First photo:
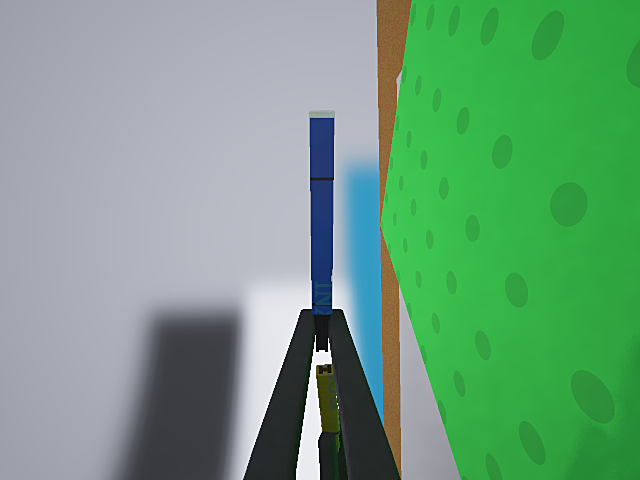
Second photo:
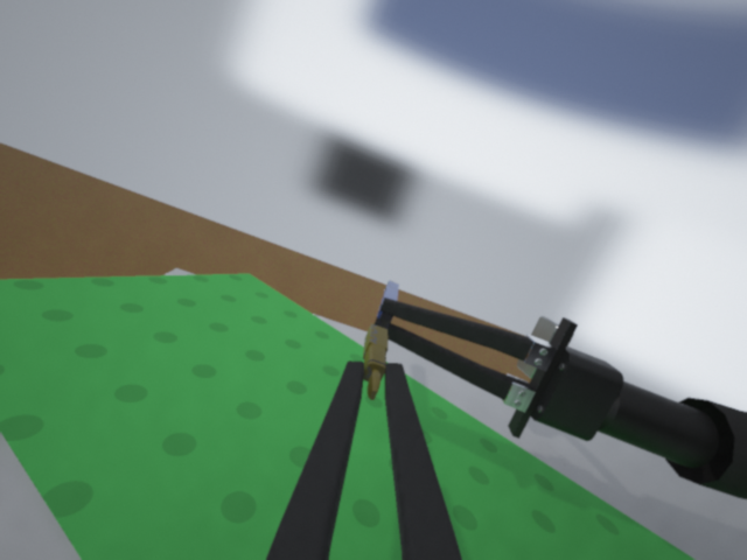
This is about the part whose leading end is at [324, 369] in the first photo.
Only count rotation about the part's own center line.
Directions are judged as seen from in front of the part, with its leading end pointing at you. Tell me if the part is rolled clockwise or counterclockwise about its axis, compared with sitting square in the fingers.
Counterclockwise

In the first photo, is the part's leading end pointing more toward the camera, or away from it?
Toward
